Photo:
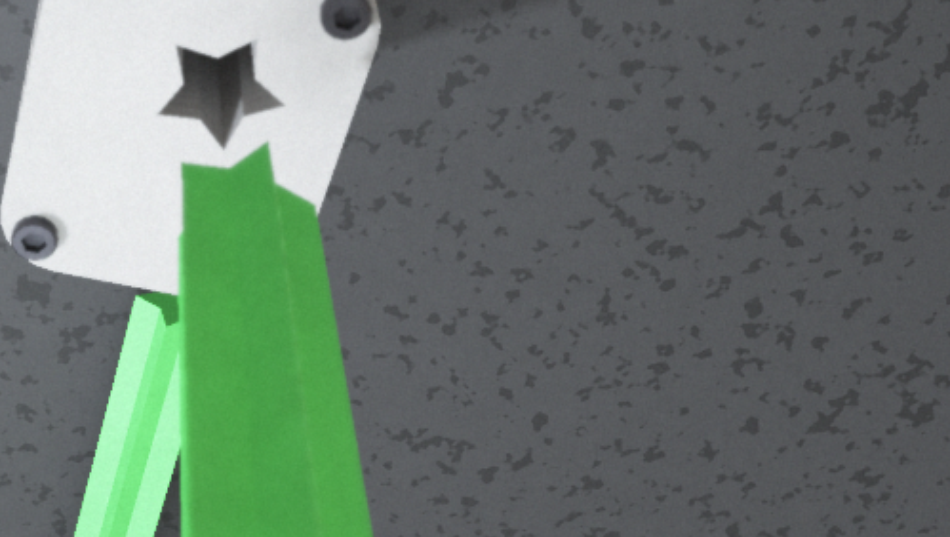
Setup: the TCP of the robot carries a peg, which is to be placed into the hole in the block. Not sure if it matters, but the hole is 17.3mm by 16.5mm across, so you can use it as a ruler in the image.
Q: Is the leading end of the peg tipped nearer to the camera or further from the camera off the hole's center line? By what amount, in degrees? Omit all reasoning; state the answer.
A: further, 1.2°

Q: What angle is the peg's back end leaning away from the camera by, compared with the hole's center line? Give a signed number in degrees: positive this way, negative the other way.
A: -1.2

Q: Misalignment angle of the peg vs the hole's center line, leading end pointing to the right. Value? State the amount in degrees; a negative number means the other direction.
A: -0.3

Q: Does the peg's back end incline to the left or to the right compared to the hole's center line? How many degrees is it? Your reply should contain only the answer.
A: right, 0.3°

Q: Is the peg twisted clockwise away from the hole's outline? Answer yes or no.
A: No

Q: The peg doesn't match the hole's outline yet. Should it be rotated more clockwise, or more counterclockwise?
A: It should be rotated more clockwise.

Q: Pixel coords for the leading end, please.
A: (240, 202)

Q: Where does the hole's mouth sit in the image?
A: (219, 91)

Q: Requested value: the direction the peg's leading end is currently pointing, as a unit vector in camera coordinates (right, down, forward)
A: [0.00, -0.53, 0.85]

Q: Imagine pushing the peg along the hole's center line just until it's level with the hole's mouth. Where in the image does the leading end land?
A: (231, 92)

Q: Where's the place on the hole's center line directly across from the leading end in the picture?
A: (226, 201)
